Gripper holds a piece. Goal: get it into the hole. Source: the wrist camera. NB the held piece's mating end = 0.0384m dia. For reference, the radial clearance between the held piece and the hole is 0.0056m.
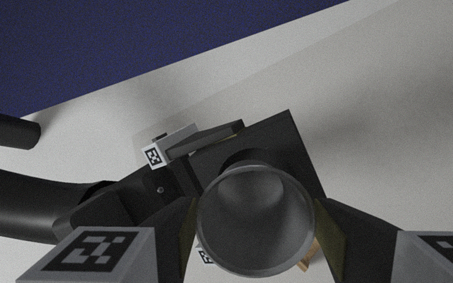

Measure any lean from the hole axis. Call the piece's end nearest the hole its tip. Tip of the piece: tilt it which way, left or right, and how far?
9° to the right

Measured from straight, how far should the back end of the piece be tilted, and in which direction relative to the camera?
6°, away from the camera

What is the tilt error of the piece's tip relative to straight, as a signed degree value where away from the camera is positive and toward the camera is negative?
+6°

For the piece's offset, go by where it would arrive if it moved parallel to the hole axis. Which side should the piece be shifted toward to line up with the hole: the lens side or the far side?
the far side

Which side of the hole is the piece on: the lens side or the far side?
the lens side

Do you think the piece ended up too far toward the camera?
Yes

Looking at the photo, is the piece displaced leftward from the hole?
Yes

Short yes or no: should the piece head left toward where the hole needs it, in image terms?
No

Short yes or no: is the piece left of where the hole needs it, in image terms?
Yes
